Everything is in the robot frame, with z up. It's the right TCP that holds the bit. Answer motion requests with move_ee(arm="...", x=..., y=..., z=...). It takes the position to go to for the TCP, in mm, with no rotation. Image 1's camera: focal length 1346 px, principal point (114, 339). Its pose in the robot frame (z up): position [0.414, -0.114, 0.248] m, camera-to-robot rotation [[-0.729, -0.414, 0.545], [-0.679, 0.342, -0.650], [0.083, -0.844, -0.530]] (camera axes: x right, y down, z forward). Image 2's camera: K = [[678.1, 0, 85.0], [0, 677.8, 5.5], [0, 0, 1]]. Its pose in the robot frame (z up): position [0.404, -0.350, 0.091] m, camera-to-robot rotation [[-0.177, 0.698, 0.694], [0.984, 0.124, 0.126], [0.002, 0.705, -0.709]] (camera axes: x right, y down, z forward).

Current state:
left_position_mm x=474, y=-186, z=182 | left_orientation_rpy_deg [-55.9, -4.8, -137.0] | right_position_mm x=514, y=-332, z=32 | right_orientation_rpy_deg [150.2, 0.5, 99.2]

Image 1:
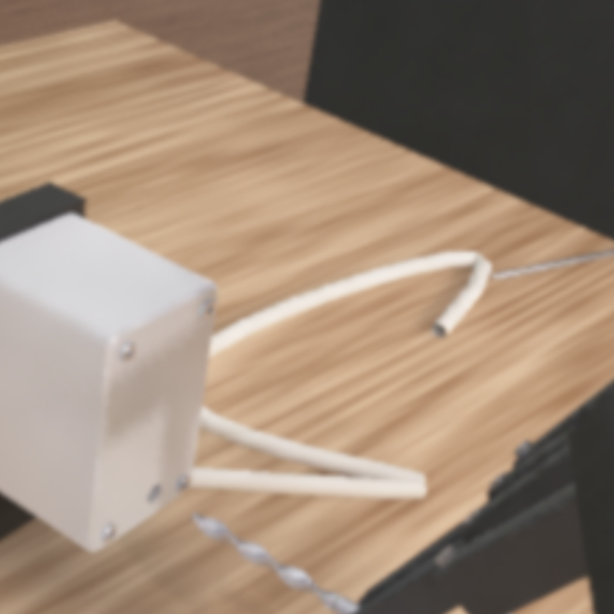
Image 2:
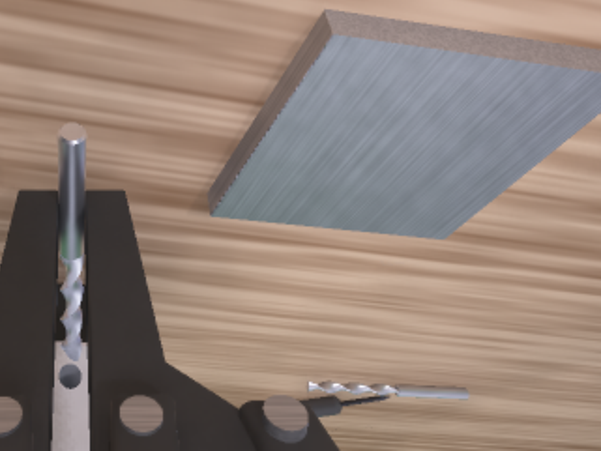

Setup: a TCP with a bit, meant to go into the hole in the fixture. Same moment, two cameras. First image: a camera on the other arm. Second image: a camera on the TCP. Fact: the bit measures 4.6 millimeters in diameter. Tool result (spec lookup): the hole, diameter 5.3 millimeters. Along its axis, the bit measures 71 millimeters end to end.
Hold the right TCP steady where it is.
move_ee(arm="right", x=514, y=-332, z=32)
